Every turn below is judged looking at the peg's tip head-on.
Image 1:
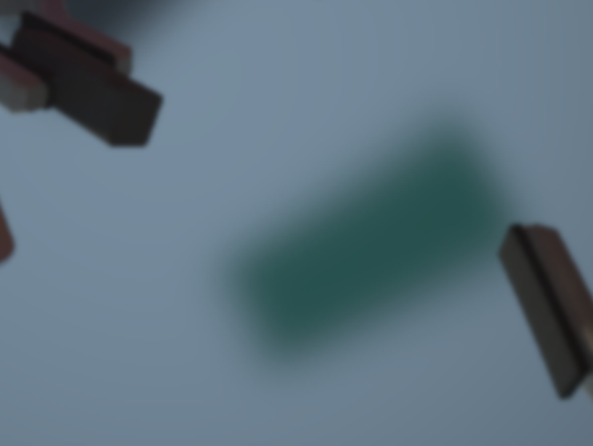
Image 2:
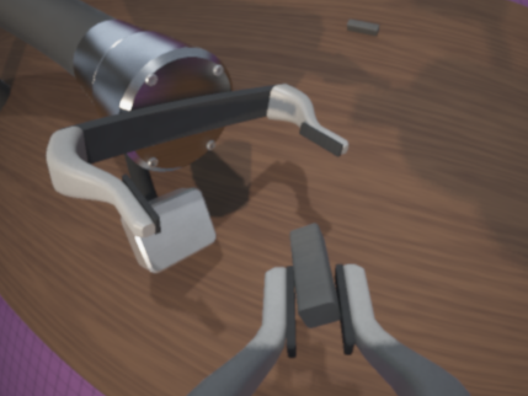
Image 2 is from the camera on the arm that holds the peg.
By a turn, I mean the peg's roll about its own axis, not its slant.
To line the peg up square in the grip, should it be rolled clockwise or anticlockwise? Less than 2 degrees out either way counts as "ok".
Anticlockwise
